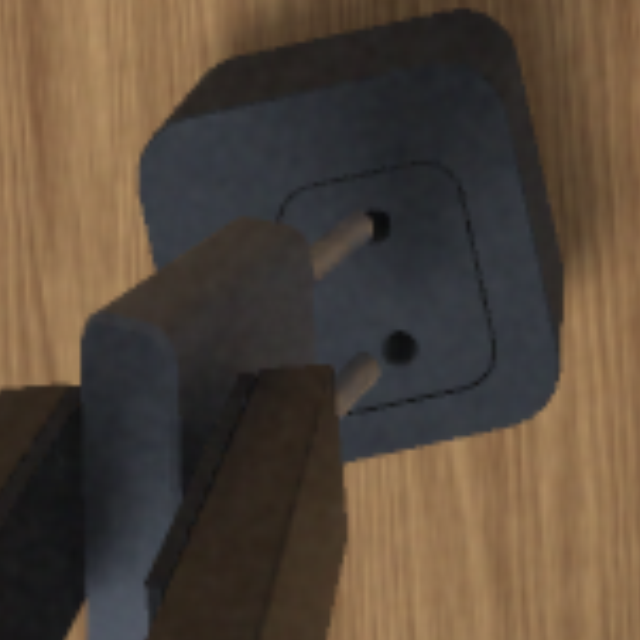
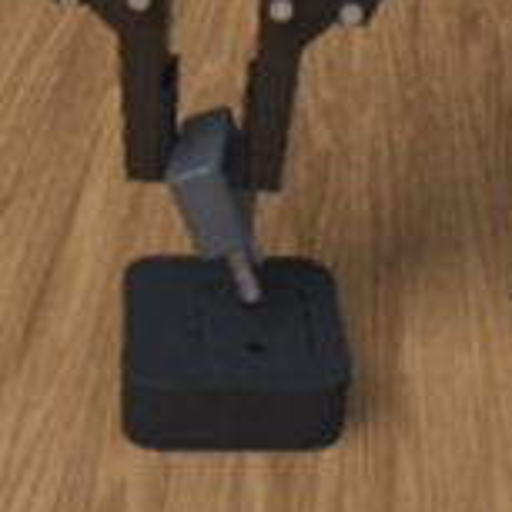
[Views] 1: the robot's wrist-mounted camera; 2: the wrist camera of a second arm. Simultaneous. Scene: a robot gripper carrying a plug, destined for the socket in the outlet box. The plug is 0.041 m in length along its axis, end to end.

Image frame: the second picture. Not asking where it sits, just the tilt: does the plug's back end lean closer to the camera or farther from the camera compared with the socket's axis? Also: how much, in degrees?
5° farther

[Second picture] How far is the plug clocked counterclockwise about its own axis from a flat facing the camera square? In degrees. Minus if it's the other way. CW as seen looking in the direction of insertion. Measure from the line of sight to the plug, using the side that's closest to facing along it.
-15

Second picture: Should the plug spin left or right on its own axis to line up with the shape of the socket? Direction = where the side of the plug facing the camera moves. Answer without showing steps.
right

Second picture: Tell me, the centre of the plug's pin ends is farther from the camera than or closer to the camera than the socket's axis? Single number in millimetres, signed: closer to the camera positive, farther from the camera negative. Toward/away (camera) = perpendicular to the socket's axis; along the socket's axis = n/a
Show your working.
The second picture: tip at [255, 279], socket at [254, 323]
The first picture: tip at [365, 294], socket at [386, 287]
Let g be the gap along the axis, d the offset away from the second picture's camera, and s the offset to the right in the second picture
s ≈ -0.7 mm
In the second picture it looks 11.3 mm out along the axis: 0.8 g + 0.6 d = 11.3
In the first picture it looks 1.5 mm out along the axis: 0.56 g - 0.77 d - 0.3 s = 1.5
Solving: g = 10.0 mm, d = 5.6 mm
=> -5.6
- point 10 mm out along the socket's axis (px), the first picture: [373, 333]
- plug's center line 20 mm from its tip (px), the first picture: [267, 383]
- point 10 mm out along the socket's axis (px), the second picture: [256, 292]
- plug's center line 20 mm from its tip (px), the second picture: [228, 213]
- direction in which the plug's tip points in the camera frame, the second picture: [0.34, 0.82, 0.45]
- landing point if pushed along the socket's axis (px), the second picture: [252, 310]
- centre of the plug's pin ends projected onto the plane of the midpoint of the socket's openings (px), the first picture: [379, 251]
